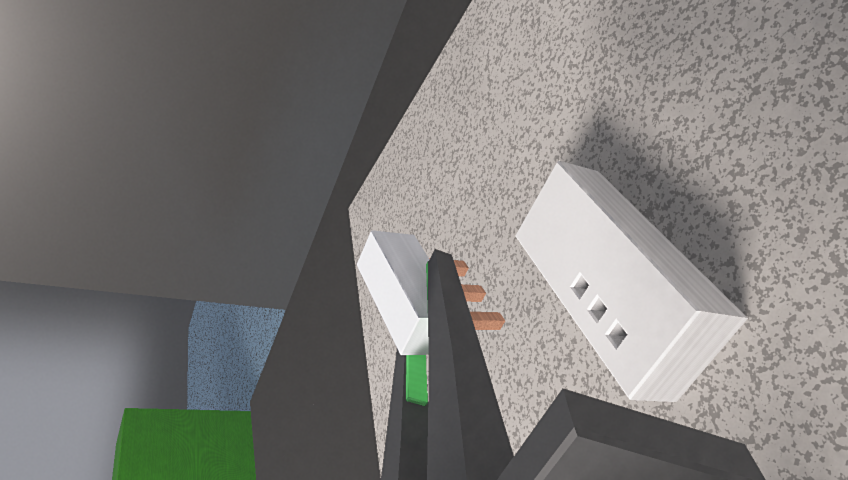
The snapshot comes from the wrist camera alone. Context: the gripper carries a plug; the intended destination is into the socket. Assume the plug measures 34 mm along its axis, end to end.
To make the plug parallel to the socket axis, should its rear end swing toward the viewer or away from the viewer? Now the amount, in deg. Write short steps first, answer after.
If it were straight, the plug would be seen about 57° from end-on
It's seen about 52° from end-on
Its rear end leans 57 - 52 = 5° toward the viewer, so its leading end points away from the viewer
Answer: 5° away

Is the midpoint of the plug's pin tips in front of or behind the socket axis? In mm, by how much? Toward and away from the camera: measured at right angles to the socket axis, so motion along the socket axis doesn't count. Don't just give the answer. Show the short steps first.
Leading end at (481, 293), socket at (597, 308)
Gap along the axis ≈ 45.2 mm
Pushed straight in, it lands at (592, 308)
Its miss has a component of 4.4 px away from the viewer
Scale that way ≈ 2.14 px/mm
Offset = 4.4 / 2.14 = 2.1 mm
Answer: 2.1 mm behind

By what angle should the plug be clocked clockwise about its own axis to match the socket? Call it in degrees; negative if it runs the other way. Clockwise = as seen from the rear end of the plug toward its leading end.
0

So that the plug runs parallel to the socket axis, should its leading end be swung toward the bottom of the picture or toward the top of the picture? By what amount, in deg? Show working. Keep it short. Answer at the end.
Leading end at (481, 293)
30 mm back along its center line: (395, 289)
If it were straight, that would be at (392, 281)
The difference has a component of 7.2 px toward the bottom of the picture
At about 3.6 px/mm, that's 7.2 / 3.6 = 2.0 mm
Its rear end leans asin(2.0 / 30) = 4° that way, so its leading end points toward the top of the picture
Answer: 4° down

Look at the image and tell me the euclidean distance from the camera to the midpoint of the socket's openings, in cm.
21.3 cm

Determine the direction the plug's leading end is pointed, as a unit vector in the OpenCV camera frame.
[0.84, 0.09, 0.54]

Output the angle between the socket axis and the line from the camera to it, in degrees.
46
